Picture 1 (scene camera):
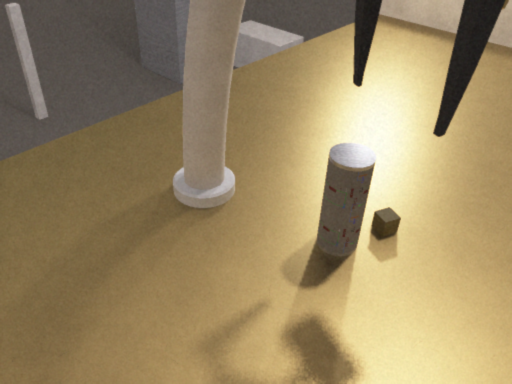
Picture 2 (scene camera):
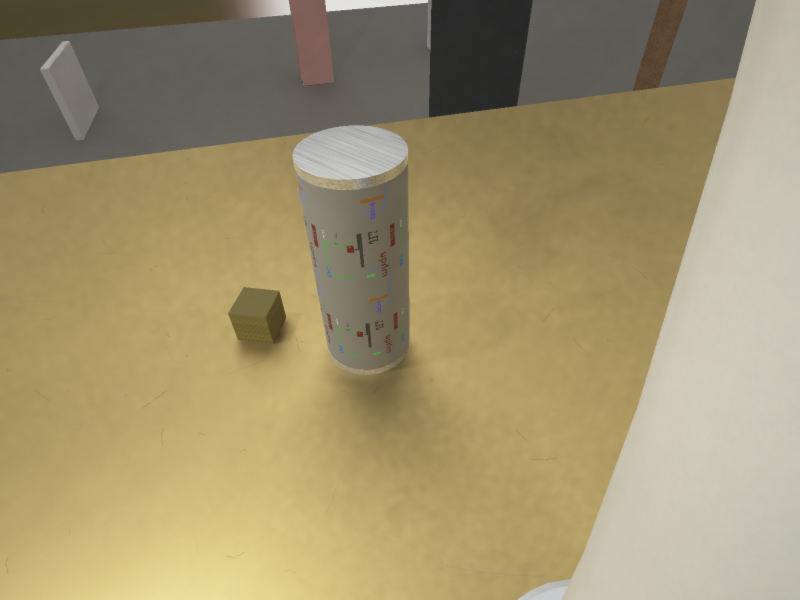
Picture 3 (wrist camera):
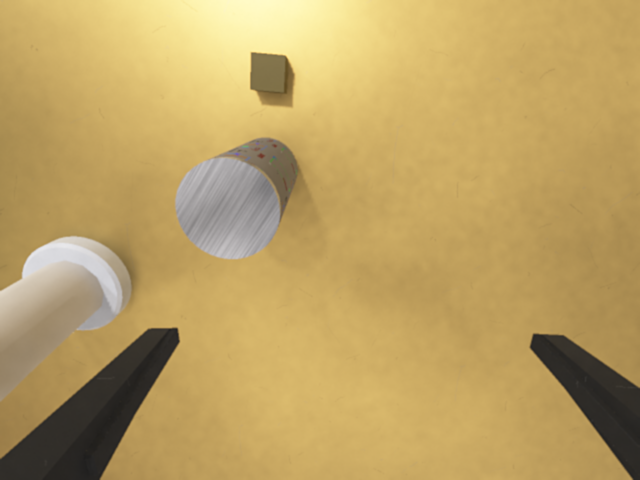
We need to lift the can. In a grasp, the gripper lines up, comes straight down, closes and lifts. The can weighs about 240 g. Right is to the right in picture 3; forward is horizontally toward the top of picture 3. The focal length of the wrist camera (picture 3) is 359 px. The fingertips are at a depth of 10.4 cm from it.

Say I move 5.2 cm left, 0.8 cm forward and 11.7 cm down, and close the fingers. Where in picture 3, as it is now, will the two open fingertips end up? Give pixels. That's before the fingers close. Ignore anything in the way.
(163, 205) and (336, 208)

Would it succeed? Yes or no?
Yes
